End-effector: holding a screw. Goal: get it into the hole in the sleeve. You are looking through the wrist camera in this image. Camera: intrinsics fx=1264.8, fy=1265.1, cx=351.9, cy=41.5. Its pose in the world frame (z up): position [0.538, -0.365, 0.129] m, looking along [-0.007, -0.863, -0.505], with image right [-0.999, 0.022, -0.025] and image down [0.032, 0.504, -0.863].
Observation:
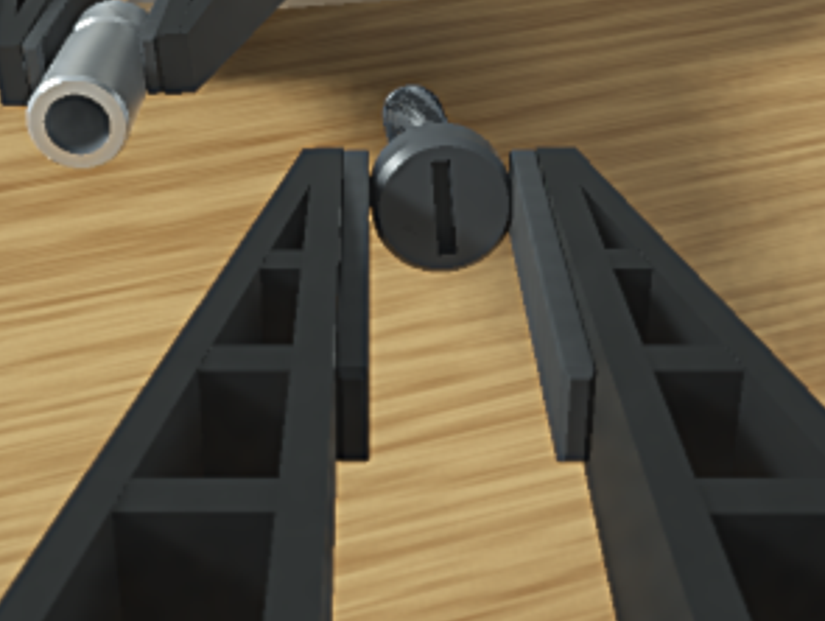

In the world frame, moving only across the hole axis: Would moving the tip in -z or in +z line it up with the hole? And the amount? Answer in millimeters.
-z, 1.5 mm
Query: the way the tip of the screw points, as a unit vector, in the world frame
[0.04, -0.96, -0.28]
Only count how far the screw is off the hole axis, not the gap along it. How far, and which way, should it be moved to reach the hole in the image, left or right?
31.8 mm left
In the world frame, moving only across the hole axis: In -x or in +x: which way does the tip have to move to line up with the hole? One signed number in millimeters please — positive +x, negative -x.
33.2
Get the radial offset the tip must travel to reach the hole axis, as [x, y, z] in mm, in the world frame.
[33.2, -0.7, -1.5]
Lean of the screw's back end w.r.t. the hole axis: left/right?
Right
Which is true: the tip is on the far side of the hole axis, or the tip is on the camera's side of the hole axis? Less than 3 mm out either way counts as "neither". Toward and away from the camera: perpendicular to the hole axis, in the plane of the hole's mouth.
Camera's side
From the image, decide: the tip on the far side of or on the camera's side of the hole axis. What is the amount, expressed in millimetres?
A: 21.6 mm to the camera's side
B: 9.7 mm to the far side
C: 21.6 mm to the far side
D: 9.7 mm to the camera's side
D
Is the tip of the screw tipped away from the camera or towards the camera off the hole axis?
Away
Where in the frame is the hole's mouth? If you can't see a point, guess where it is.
(77, 124)
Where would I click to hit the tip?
(411, 113)
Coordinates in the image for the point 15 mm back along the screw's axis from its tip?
(429, 164)
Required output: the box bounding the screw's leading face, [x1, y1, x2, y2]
[382, 84, 441, 141]
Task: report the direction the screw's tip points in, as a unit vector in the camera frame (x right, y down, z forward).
[-0.05, -0.24, 0.97]
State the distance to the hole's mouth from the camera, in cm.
12.9 cm
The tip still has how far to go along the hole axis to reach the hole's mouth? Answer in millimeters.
1.9 mm
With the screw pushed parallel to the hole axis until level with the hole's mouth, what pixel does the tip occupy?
(411, 105)
